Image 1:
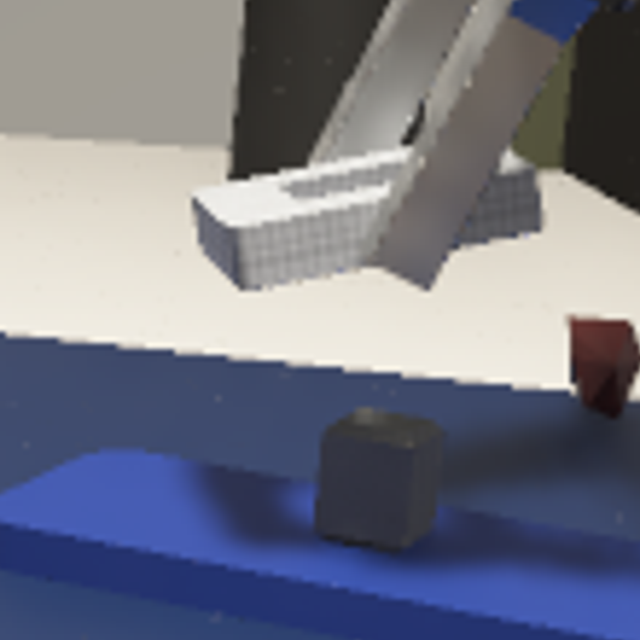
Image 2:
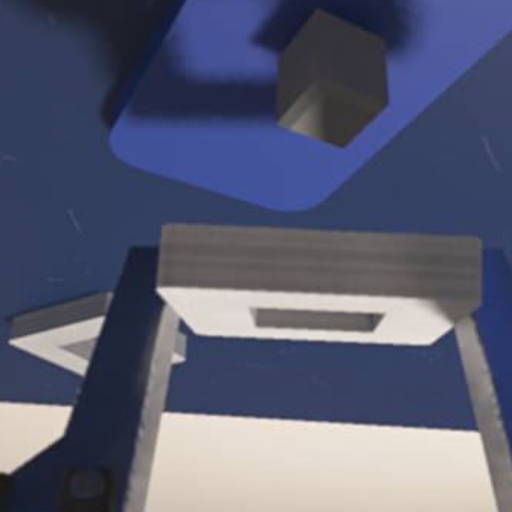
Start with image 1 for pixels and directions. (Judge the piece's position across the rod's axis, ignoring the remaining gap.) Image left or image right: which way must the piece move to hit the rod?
Image right
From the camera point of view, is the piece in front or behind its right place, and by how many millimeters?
Behind, 2 mm
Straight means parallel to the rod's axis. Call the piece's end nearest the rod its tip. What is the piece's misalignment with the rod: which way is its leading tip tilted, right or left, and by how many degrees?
Right, 15 degrees
